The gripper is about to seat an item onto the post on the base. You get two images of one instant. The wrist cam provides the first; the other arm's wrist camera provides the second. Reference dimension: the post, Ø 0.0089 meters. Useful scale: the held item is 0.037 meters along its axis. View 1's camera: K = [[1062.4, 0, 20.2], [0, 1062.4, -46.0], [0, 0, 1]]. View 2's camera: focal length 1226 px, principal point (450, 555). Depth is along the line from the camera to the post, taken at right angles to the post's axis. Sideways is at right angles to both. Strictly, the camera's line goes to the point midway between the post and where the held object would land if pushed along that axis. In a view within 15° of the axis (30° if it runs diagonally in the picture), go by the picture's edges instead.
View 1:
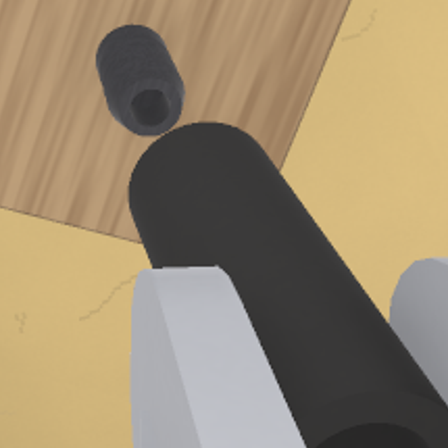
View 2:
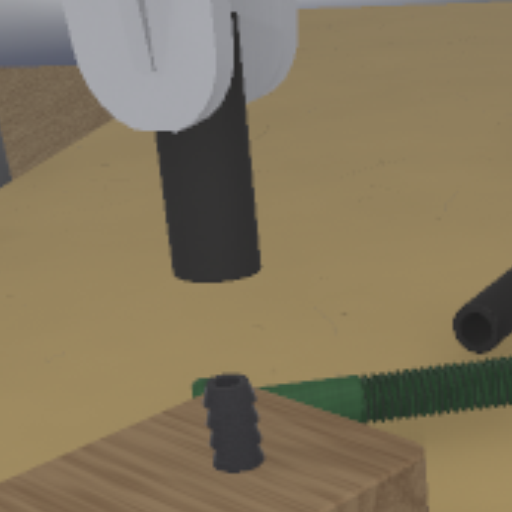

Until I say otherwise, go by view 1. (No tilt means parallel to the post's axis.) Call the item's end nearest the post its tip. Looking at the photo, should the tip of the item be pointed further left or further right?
It should be pointed further right.
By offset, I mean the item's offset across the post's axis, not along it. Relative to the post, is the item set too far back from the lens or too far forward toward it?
Too far back from the lens, 0.7 mm.
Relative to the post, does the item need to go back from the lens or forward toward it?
Forward toward the lens, 0.7 mm.
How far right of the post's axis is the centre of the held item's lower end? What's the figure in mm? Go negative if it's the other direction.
1.6
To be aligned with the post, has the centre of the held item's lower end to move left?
yes
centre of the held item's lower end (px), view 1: (200, 188)
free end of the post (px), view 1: (150, 107)
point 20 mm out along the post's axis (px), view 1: (185, 199)
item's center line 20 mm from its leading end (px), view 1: (271, 317)
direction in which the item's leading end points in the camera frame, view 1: [-0.11, -0.28, 0.96]
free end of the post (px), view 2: (227, 381)
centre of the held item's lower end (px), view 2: (217, 271)
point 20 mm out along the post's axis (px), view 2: (208, 261)
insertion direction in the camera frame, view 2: [0.05, 0.86, 0.51]
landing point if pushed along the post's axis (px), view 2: (233, 377)
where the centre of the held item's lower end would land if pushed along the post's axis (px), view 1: (166, 108)
